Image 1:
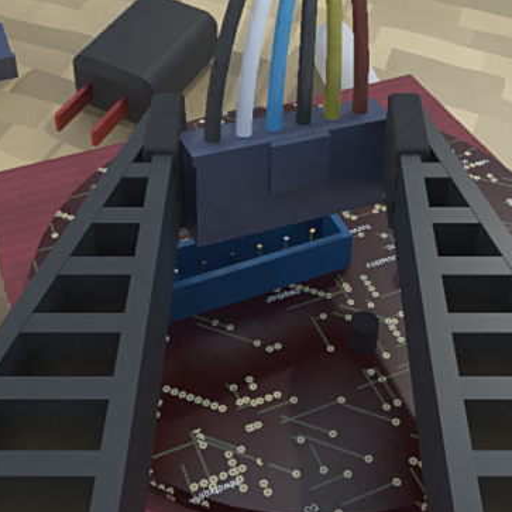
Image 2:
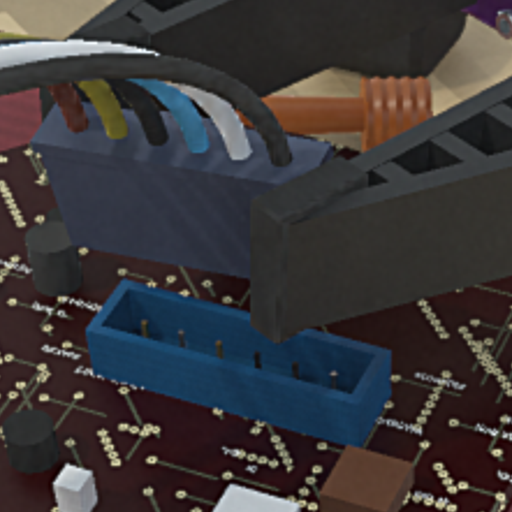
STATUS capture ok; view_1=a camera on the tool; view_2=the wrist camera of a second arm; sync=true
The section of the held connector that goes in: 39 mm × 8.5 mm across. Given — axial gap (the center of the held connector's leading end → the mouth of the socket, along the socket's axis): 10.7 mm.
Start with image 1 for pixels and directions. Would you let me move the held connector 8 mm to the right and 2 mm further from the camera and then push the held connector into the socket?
Not yet. That move goes the wrong way. Swing the held connector's rear end 7° nearer to the camera, pivoting on its leading end. Move the held connector 8 mm to the left and 2 mm further from the camera. Then push it straight in.
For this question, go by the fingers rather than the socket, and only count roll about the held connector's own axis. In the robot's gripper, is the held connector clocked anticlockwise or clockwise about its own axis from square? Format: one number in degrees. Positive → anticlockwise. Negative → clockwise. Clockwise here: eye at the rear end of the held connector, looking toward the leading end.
25
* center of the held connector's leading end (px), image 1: (284, 213)
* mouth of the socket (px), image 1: (246, 244)
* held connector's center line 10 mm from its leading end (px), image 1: (286, 168)
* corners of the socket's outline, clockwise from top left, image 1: (146, 257), (323, 206), (342, 232), (159, 287)
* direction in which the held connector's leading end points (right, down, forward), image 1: [-0.04, 0.89, 0.46]
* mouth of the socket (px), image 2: (237, 339)
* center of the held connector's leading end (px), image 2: (207, 249)
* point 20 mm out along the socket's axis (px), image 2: (225, 229)
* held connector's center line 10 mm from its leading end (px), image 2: (193, 195)
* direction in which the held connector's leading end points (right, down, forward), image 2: [0.10, 0.57, 0.81]
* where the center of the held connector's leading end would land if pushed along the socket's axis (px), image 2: (214, 306)
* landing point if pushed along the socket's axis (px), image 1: (283, 253)
